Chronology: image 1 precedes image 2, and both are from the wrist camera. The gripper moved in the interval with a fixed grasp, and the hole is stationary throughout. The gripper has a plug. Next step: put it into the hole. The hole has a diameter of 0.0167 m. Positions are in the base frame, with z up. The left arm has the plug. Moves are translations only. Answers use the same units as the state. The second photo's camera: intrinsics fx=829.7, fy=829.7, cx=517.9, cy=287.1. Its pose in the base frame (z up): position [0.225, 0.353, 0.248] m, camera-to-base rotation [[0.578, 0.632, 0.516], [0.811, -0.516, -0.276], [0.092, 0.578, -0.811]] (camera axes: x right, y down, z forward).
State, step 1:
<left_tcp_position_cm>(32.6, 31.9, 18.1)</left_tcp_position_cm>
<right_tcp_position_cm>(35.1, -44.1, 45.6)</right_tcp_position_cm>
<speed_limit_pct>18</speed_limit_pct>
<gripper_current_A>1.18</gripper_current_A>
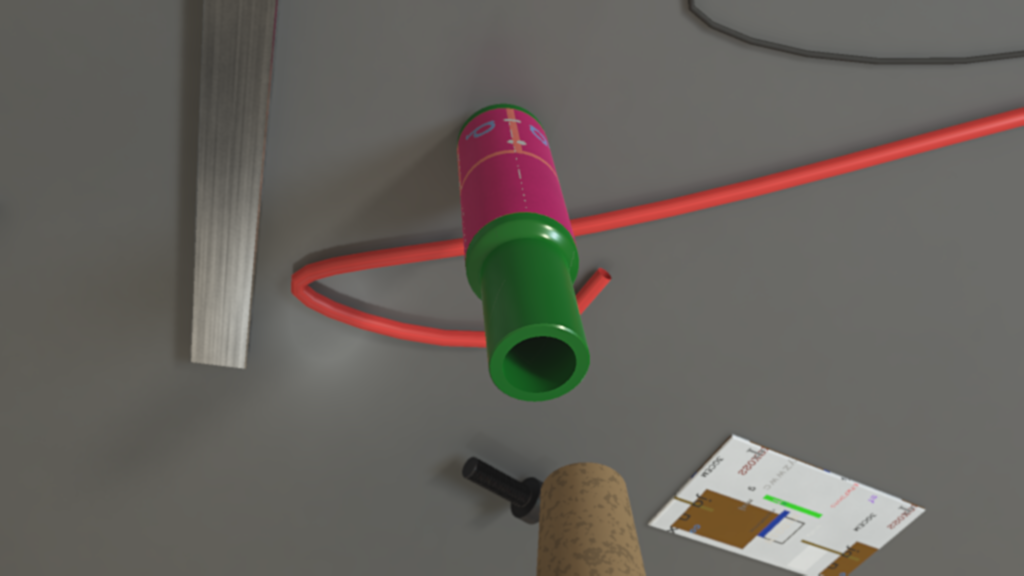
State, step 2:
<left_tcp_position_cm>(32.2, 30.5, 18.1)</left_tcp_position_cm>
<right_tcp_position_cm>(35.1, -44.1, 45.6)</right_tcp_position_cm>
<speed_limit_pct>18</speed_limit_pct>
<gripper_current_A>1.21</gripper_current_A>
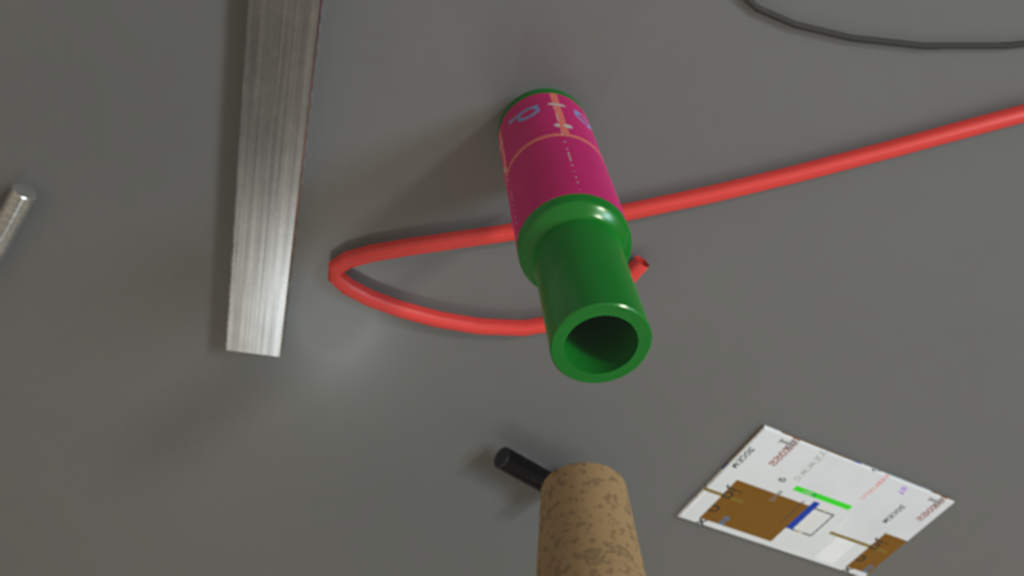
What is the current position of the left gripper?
(32.2, 30.5, 18.1)
